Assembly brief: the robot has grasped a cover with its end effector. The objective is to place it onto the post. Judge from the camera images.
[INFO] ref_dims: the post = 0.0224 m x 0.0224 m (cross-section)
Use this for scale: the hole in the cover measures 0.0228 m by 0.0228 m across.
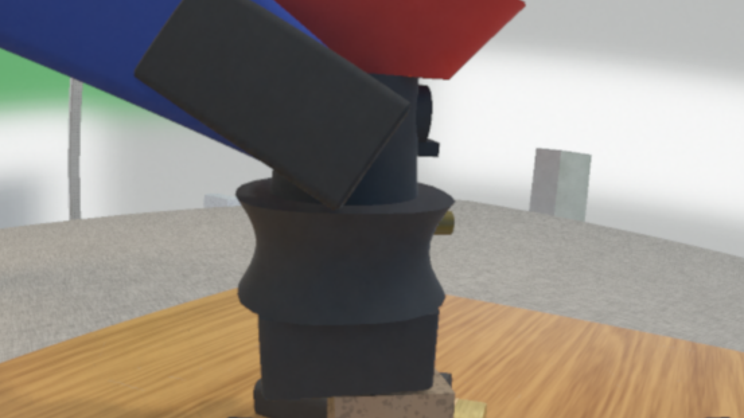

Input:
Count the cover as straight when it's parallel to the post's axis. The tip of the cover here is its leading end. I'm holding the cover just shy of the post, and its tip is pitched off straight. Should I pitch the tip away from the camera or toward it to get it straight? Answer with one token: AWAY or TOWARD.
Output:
TOWARD
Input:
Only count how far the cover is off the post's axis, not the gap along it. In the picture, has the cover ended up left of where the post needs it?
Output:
Yes
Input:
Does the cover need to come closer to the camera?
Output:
Yes.
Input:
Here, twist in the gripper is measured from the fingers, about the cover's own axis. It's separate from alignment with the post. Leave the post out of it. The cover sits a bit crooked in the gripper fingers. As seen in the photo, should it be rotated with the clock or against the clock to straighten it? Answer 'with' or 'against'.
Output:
with
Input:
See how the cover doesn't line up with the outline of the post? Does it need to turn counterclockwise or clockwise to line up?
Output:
clockwise
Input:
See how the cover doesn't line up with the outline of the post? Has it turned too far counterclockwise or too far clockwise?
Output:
counterclockwise
